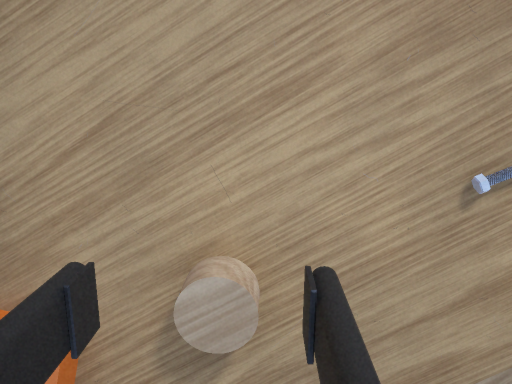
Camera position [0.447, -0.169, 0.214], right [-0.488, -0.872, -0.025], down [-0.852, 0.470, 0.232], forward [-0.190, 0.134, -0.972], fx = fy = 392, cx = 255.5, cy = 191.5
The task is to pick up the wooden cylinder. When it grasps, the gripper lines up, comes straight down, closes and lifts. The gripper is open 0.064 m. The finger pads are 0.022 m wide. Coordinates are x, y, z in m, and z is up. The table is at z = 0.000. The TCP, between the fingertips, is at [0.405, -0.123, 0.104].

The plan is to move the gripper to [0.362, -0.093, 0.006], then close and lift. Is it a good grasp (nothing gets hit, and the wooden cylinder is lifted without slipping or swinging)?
Yes.

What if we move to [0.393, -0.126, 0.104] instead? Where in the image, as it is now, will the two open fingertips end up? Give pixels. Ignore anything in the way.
[126, 319] and [329, 323]

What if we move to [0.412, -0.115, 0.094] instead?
[79, 272] and [270, 275]
